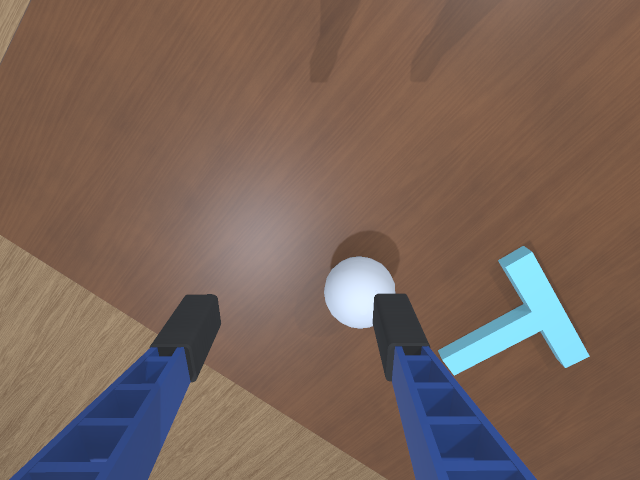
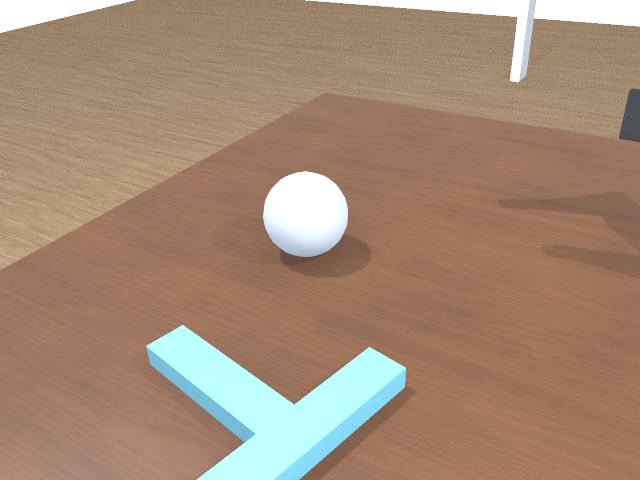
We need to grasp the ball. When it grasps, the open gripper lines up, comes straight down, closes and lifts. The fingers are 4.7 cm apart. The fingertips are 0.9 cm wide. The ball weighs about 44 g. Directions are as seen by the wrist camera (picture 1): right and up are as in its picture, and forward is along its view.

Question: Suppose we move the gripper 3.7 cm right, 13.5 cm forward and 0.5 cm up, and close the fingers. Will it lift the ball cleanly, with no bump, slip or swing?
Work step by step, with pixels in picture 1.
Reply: Open fingertips: (329, 263) and (396, 262)
Their height above the table: 2.9 cm
Way in: clear.
The fingers overlap it by 1.2 cm from their tips.
They meet a corner or a slope.
That's too steep for friction to hold.
Answer: No.

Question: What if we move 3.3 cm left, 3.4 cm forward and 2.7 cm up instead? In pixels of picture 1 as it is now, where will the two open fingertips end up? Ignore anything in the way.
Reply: (162, 227) and (277, 227)

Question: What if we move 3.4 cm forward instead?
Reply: (244, 293) and (360, 292)
